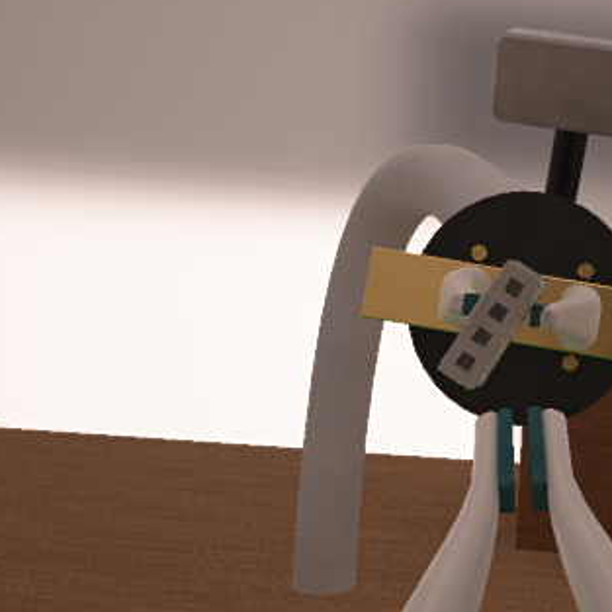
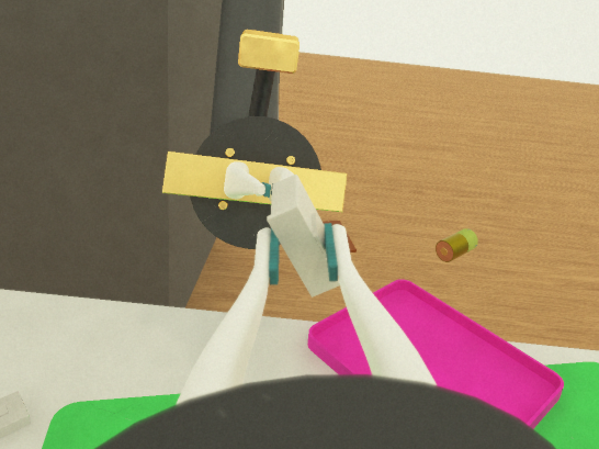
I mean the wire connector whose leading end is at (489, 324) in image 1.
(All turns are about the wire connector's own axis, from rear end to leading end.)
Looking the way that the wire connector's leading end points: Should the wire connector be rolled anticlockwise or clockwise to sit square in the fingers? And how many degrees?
clockwise, 23.3°

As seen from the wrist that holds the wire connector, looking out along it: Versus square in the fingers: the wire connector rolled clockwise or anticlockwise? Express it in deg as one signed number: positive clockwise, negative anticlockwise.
-23.3
